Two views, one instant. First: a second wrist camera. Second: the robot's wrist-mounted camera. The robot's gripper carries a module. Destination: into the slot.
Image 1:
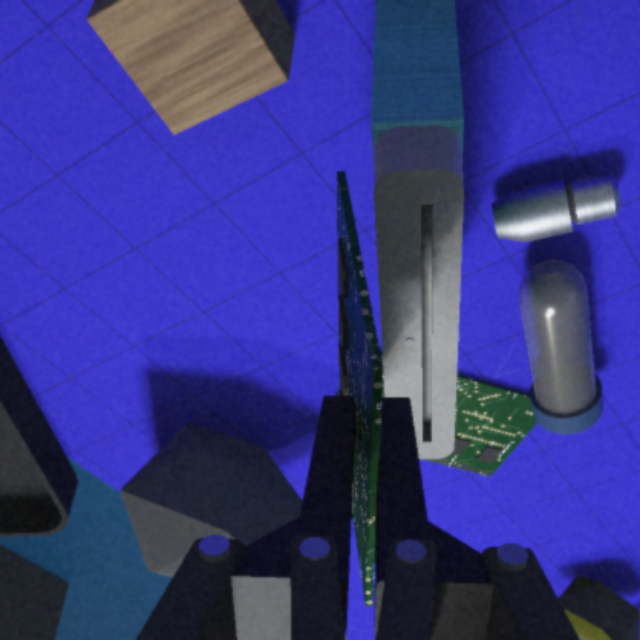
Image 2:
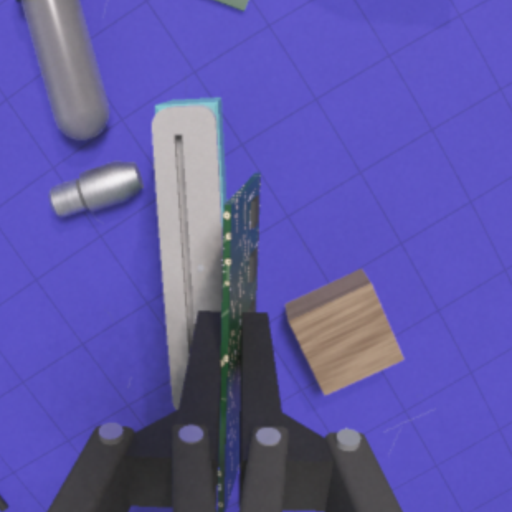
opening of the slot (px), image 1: [427, 340]
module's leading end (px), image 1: [341, 317]
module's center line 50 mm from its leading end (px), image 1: [372, 507]
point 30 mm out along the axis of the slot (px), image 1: [429, 445]
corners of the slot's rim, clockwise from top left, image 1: [421, 208], [432, 208], [431, 439], [422, 439]
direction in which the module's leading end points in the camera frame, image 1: [-0.11, -0.76, 0.63]
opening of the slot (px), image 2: [186, 268]
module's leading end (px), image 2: [253, 305]
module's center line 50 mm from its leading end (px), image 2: [224, 375]
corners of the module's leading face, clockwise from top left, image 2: [254, 178], [260, 178], [252, 419], [247, 418]
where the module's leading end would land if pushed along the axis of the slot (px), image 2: [253, 302]
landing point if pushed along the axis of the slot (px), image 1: [342, 308]
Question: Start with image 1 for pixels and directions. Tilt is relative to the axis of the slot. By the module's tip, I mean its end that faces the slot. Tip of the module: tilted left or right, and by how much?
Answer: Left by 9°
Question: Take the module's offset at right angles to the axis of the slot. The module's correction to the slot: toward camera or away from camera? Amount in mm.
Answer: Away from camera, 10 mm.
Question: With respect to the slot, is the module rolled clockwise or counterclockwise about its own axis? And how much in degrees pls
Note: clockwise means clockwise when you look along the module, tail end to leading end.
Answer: clockwise, 4°
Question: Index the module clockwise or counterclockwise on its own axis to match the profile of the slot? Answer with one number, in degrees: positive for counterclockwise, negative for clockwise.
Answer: +4
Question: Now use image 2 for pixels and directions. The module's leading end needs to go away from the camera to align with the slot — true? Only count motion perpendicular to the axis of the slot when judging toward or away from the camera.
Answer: no
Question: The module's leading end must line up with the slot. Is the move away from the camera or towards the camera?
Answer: towards
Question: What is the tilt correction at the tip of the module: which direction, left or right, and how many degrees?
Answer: Left, 9°
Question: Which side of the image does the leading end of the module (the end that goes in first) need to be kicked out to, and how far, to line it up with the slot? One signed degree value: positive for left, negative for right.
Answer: 9°
